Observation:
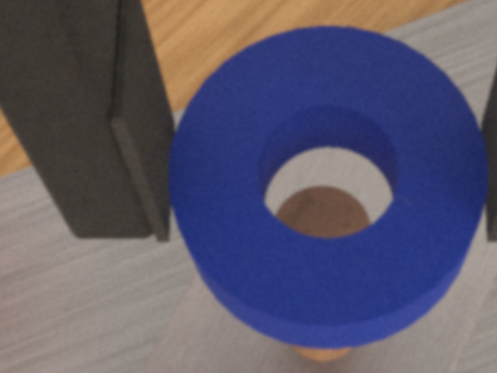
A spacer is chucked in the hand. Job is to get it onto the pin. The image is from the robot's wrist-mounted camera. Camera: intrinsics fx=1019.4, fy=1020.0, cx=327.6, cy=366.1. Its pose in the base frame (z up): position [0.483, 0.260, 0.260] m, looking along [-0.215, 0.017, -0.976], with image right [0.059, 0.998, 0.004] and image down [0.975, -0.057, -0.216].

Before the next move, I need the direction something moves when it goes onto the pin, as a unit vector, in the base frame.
[0.00, 0.00, -1.00]
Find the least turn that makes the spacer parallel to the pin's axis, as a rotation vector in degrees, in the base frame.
[-1, 0, 0]
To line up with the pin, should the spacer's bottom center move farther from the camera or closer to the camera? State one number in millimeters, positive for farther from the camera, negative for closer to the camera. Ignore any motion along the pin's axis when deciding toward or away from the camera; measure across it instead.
1.2
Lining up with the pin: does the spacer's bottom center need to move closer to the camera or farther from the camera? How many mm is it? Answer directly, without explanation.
Farther, 1.2 mm
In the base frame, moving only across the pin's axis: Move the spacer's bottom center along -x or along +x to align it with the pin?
-x
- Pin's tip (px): (321, 232)
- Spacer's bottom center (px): (328, 207)
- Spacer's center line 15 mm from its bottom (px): (328, 173)
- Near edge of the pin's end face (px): (321, 280)
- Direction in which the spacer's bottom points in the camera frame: [0.01, 0.21, 0.98]
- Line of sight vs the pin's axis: 20°
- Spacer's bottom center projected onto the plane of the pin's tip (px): (328, 238)
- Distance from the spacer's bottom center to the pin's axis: 1.7 mm
